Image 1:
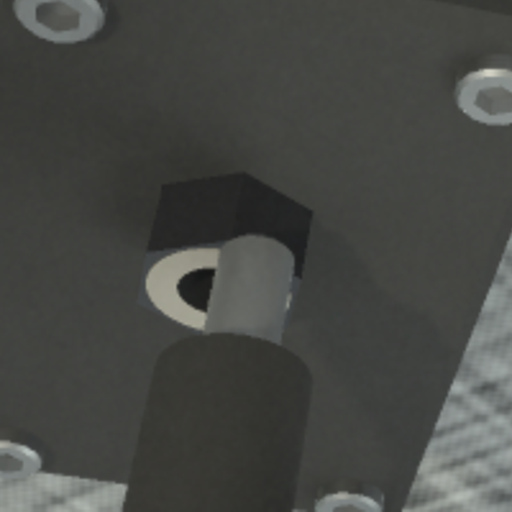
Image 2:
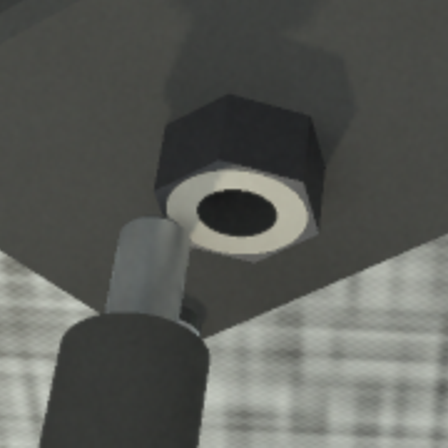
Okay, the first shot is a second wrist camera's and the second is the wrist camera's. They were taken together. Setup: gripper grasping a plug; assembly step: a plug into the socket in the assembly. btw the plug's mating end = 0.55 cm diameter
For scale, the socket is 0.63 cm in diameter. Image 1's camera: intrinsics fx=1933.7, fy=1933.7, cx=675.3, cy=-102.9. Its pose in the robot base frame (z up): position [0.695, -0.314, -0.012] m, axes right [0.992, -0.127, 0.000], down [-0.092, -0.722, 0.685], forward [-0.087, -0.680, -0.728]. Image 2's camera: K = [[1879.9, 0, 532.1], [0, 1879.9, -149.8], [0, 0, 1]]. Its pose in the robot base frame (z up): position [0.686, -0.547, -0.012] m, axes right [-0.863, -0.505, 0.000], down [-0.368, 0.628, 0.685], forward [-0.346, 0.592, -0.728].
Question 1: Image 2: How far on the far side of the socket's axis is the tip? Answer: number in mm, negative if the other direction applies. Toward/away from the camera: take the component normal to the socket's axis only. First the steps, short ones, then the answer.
Image 2: tip at [157, 229], socket at [237, 213]
Image 1: tip at [258, 249], socket at [218, 291]
Let g be the gap along the axis, d the offset away from image 2's camera, and s the offset to the right in image 2
s ≈ -5.9 mm
In image 2 it looks 1.9 mm out along the axis: 0.82 g + 0.58 d + 0.01 s = 1.9
In image 1 it looks -3.4 mm out along the axis: 0.83 g - 0.42 d + 0.37 s = -3.4
Solving: g = 0.1 mm, d = 3.2 mm
Final answer: 3.2
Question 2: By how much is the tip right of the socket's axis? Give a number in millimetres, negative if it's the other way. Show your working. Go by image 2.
Tip at [157, 229], socket at [237, 213]
Gap along the axis ≈ 0.1 mm
Pushed straight in, it lands at [157, 228]
Its miss has a component of 76.5 px left
Scale that way ≈ 13.0 px/mm
Offset = 76.5 / 13.0 = 5.9 mm
Final answer: -5.9
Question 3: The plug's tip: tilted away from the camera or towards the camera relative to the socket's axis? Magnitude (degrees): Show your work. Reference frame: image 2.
Tip at [157, 229]
10 mm back along its center line: [137, 341]
If it were straight, that would be at [137, 341]
The difference has a component of 0.0 px towards the camera
At about 7.29 px/mm, that's 0.0 / 7.29 = 0.0 mm
Its back end leans asin(0.0 / 10) = 0° that way
Final answer: 0°
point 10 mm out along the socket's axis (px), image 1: [194, 406]
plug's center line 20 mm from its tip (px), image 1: [211, 494]
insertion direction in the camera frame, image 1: [0.00, -0.69, 0.73]
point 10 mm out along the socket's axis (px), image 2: [221, 325]
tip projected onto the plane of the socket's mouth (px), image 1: [259, 247]
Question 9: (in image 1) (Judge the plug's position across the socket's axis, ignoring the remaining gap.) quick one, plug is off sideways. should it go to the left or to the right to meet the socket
to the left
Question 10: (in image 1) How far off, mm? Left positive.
-2.3 mm
